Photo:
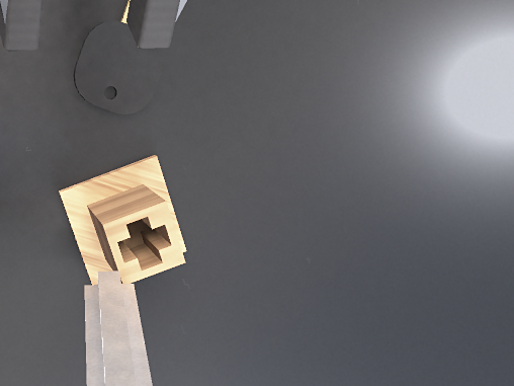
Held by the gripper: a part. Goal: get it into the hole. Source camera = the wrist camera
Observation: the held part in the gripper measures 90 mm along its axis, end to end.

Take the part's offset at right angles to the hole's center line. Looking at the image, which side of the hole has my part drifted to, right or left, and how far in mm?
Left, 10.0 mm

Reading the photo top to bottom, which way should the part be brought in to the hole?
Toward the top

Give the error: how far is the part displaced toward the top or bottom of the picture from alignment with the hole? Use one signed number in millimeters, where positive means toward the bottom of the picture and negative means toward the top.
+14.3 mm

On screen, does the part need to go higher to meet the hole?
Yes

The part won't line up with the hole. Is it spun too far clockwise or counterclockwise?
It's spun 17° too far clockwise.

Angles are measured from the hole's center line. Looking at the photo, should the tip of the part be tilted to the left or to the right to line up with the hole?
To the left.

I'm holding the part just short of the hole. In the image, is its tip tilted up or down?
Up

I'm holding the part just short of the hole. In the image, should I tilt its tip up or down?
Down

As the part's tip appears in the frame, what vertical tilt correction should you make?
Tip tilted down
